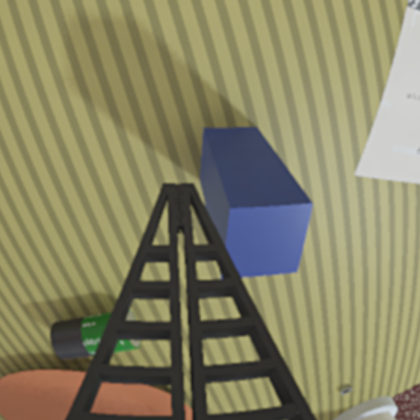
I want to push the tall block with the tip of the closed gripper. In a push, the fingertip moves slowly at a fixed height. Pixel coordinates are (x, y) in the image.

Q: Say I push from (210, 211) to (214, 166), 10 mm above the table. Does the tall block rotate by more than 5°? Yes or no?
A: Yes
